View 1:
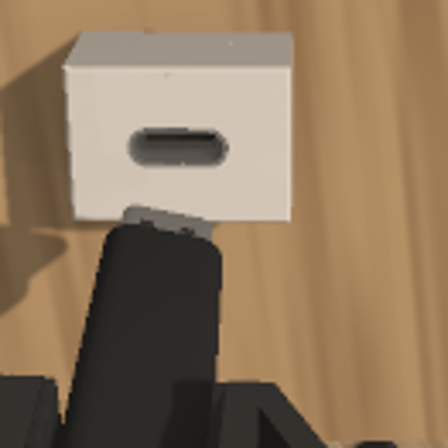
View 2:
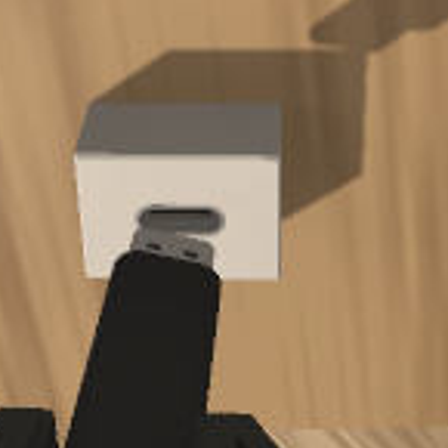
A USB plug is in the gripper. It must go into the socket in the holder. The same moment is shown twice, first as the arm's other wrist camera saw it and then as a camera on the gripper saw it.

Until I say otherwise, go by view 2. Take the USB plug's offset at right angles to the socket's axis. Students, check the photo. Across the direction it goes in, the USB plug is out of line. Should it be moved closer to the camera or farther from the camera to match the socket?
Farther
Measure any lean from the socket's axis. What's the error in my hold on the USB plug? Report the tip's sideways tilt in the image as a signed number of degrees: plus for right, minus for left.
2°
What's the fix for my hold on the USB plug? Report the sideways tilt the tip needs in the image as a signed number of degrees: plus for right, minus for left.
-2°
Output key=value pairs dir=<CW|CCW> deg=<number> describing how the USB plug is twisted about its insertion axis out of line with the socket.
dir=CW deg=13
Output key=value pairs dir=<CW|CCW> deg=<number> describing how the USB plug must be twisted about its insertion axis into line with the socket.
dir=CCW deg=13
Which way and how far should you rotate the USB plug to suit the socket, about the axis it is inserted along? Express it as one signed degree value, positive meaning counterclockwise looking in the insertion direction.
+13°
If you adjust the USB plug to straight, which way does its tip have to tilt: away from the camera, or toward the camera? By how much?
Toward the camera, 2 degrees
